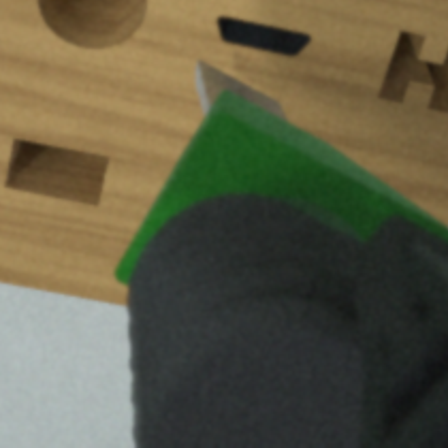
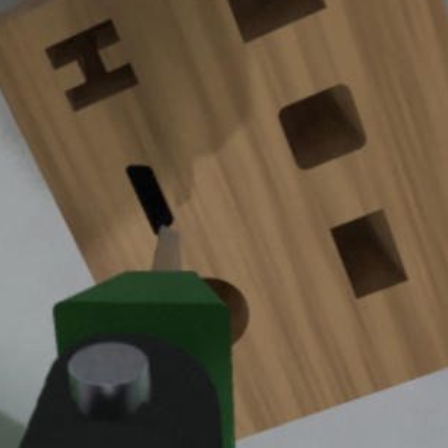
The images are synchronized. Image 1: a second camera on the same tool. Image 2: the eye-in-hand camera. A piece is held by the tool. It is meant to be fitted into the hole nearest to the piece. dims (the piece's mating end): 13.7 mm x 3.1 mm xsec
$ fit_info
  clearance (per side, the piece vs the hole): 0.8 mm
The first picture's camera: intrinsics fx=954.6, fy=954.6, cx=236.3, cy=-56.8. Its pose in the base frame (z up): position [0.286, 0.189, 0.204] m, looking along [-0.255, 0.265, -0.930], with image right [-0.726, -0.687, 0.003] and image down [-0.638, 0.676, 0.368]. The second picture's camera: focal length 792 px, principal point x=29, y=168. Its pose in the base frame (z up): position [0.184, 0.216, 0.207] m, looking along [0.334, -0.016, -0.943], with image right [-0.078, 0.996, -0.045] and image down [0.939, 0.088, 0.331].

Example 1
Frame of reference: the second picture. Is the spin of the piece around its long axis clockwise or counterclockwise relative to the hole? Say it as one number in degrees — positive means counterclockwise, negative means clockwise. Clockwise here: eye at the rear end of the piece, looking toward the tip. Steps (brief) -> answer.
Across its tip, its midline runs from x=163, y=262 to x=181, y=262
Matched to the hole, that would run from x=164, y=265 to x=180, y=260
So it's rolled about 19° clockwise
Answer: -19
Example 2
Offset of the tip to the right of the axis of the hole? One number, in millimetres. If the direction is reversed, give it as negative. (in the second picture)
0.5
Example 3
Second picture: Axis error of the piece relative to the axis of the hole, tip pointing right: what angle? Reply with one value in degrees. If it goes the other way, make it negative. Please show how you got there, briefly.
Tip at x=172, y=262
30 mm back along its center line: x=156, y=359
If it were straight, that would be at x=202, y=366
The difference has a component of 41.8 px left
At about 7.85 px/mm, that's 41.8 / 7.85 = 5.3 mm
Its rear end leans asin(5.3 / 30) = 10° that way, so its tip points right
Answer: 10
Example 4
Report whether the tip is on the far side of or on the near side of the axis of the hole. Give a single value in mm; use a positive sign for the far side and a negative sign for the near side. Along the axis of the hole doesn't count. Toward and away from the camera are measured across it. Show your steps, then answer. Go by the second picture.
The second picture: tip at x=172, y=262, hole at x=151, y=198
The first picture: tip at x=233, y=88, hole at x=262, y=37
Let g be the gap along the axis, d the offset away from the second picture's camera, and s the offset to the right in the second picture
s ≈ 0.5 mm
In the second picture it looks 11.1 mm out along the axis: 0.38 g + 0.93 d = 11.1
In the first picture it looks 6.9 mm out along the axis: 0.46 g - 0.38 d + 0.8 s = 6.9
Solving: g = 17.9 mm, d = 4.6 mm
Answer: 4.6
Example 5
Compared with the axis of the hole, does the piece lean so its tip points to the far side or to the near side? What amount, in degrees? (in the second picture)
4 deg to the far side
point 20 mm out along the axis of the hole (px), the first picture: x=266, y=104
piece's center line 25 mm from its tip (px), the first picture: x=263, y=172
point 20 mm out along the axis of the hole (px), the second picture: x=164, y=244
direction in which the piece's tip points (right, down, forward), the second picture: [0.24, -0.30, 0.92]
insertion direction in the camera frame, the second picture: [0.04, -0.33, 0.94]
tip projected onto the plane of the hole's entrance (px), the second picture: x=160, y=219
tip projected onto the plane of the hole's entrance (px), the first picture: x=233, y=30
